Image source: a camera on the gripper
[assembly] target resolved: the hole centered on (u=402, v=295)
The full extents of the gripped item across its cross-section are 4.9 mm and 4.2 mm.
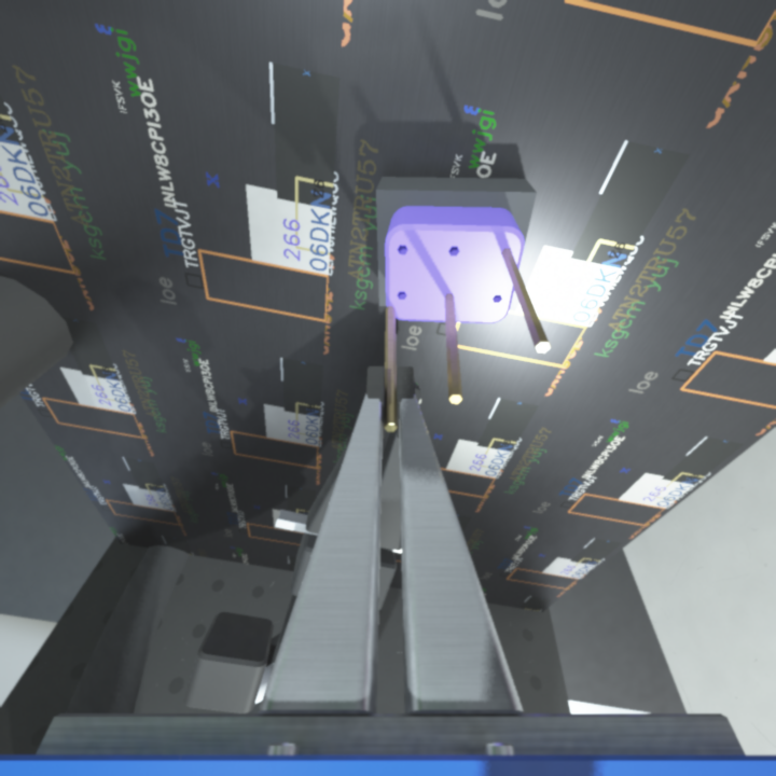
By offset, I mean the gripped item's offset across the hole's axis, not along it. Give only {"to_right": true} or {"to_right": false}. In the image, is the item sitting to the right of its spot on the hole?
{"to_right": false}
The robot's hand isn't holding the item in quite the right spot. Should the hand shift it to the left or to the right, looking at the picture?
It should shift it to the right.
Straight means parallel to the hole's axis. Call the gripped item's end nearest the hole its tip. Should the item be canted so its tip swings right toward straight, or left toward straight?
Right
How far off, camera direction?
8.2 mm too far from the camera.
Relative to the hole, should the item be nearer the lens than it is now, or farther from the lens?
Nearer
